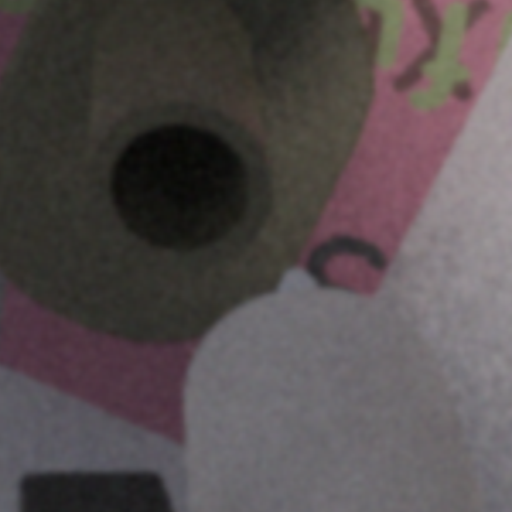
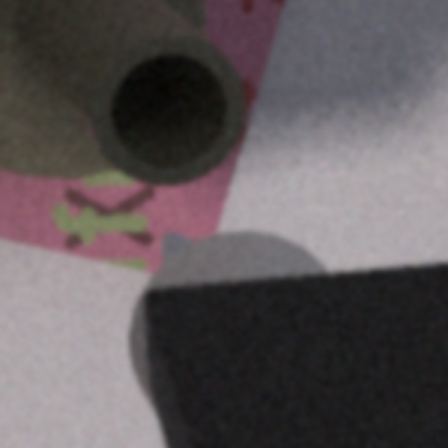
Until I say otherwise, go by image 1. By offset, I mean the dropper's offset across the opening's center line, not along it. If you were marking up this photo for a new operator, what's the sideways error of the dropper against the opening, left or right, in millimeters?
Right, 6.6 mm
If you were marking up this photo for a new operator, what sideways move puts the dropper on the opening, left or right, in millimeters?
Left, 6.6 mm
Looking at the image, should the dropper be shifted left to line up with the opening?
Yes
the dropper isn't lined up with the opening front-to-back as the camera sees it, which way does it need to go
forward, toward the camera
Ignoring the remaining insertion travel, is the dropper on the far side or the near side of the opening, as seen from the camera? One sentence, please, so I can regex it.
It is on the far side.
